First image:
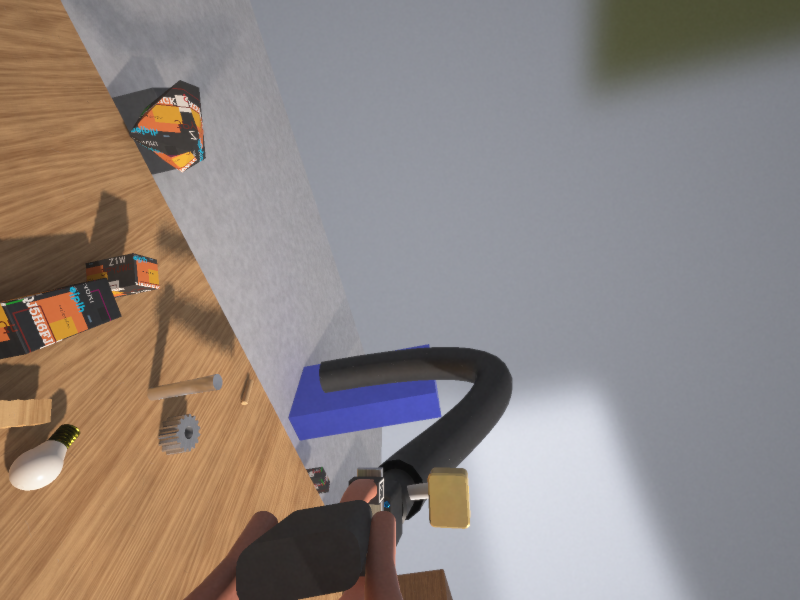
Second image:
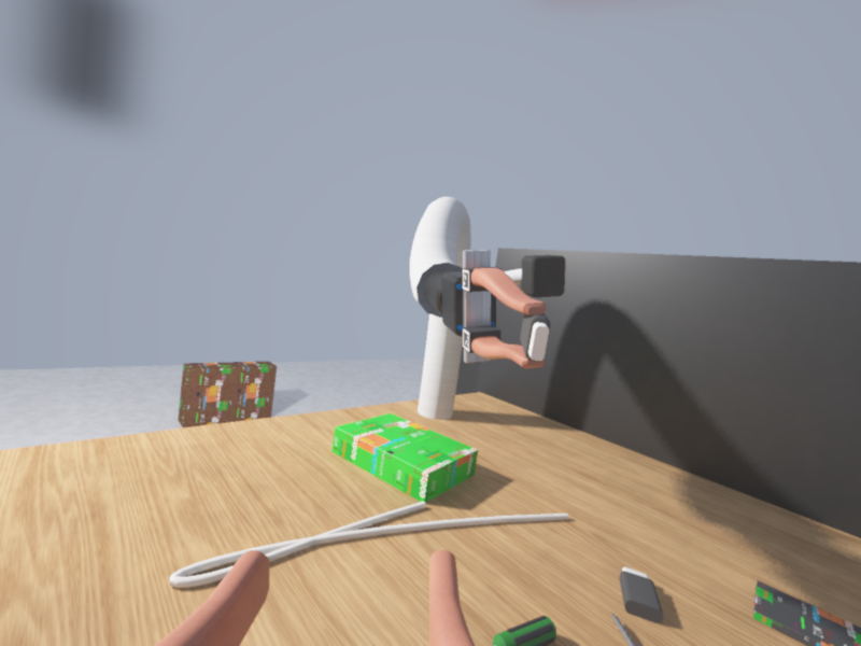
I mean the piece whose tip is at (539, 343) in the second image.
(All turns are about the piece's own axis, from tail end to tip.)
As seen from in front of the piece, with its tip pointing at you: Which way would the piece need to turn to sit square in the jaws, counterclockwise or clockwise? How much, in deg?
Counterclockwise, 9 degrees
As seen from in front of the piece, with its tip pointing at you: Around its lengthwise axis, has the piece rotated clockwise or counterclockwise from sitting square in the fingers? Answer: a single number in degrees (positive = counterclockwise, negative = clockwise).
-9
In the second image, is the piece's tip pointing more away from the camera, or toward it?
Toward
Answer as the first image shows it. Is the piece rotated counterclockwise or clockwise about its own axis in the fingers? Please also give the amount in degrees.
Counterclockwise, 9 degrees
